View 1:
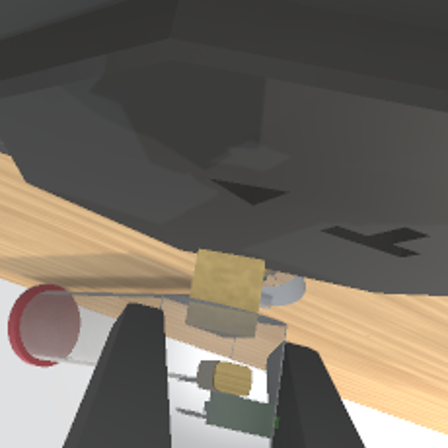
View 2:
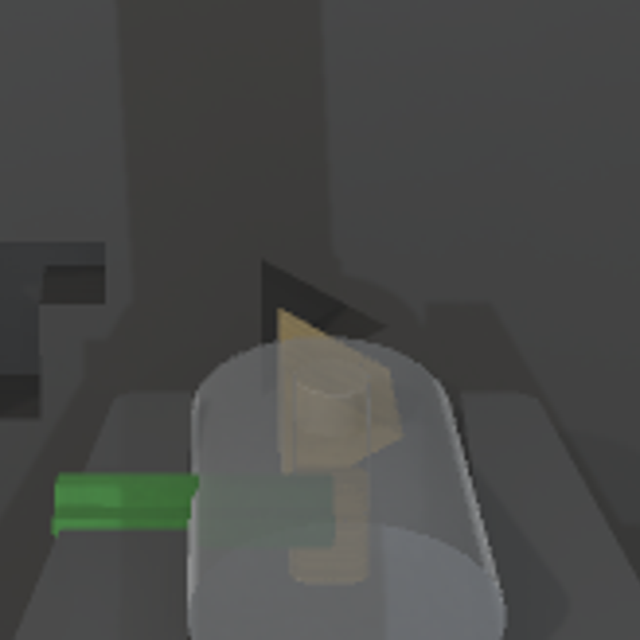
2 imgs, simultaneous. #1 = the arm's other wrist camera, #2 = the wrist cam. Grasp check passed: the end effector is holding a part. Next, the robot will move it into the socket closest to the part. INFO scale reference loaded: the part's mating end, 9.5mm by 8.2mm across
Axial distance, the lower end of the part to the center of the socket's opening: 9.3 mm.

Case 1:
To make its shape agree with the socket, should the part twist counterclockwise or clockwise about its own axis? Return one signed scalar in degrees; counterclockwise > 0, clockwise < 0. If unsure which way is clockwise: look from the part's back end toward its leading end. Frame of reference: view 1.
0
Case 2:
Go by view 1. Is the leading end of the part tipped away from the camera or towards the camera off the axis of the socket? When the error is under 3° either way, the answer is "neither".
neither
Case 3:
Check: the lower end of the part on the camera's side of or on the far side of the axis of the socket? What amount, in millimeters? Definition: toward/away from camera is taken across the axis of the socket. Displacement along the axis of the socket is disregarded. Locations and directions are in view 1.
1 mm to the far side
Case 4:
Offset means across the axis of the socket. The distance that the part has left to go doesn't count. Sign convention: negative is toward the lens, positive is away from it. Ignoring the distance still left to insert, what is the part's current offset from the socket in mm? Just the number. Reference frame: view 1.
1
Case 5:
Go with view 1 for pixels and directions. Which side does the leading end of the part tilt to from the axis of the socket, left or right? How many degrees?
1° left
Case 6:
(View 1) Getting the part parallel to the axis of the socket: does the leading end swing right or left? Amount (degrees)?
1° right
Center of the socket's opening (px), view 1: [250, 192]
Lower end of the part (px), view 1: [233, 258]
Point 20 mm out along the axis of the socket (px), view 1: [225, 337]
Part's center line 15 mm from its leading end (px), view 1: [215, 371]
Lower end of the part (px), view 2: [315, 366]
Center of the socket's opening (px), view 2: [303, 327]
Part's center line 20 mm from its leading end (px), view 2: [333, 516]
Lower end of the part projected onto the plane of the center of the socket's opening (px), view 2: [304, 308]
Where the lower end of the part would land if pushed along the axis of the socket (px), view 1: [244, 194]
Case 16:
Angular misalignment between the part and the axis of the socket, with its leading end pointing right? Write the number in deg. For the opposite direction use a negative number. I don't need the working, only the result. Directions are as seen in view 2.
1
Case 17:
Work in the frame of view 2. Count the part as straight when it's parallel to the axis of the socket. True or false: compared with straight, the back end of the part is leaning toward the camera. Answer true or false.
true
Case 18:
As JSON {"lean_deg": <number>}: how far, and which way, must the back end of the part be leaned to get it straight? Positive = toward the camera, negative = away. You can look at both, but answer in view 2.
{"lean_deg": -2}
